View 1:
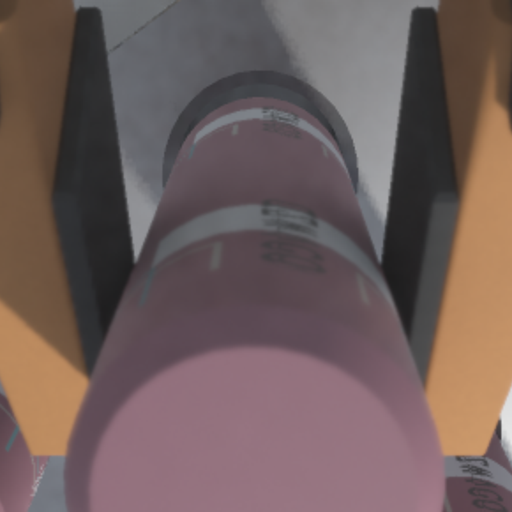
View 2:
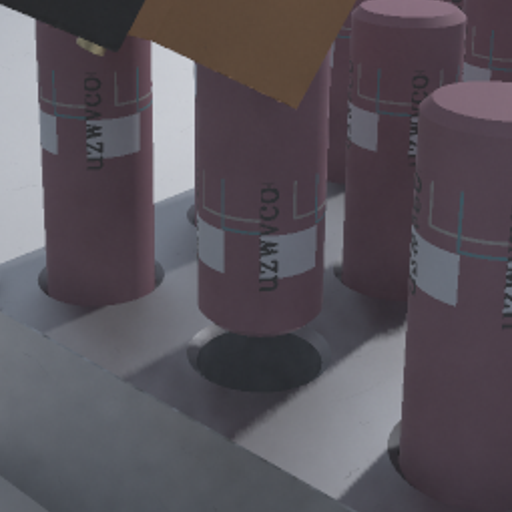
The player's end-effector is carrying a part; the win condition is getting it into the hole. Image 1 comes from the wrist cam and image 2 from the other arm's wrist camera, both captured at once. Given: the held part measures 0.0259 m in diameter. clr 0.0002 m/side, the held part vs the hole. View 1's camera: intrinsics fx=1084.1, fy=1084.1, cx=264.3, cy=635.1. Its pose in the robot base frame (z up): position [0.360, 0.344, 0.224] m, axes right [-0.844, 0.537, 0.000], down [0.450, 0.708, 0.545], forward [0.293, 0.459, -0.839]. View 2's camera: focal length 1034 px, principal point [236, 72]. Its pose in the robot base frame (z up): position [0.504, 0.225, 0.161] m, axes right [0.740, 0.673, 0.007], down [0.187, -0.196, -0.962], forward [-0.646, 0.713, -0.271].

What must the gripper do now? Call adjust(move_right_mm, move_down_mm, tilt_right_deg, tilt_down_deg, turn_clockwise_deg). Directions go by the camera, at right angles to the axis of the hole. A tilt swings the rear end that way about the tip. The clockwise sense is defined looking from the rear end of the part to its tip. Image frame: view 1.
adjust(0.0, 0.0, 0, 0, 0)
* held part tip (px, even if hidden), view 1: [260, 193]
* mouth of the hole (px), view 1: [260, 180]
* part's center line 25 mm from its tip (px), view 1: [259, 232]
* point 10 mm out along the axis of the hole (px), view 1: [260, 193]
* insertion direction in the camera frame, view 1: [0.00, -0.54, 0.84]
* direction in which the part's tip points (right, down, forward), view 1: [0.00, -0.54, 0.84]
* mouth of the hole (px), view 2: [259, 351]
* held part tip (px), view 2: [259, 309]
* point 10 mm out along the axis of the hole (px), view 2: [259, 308]
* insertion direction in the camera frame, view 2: [-0.01, 0.96, 0.27]
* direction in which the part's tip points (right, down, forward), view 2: [-0.01, 0.96, 0.27]
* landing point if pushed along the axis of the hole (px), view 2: [259, 351]
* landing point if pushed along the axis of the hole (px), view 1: [260, 180]

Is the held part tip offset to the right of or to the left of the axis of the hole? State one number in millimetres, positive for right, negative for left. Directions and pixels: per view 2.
0

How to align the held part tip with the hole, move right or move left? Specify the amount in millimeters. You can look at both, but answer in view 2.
0 mm

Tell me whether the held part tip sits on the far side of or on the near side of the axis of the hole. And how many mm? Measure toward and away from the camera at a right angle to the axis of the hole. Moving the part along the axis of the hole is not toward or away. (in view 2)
0 mm
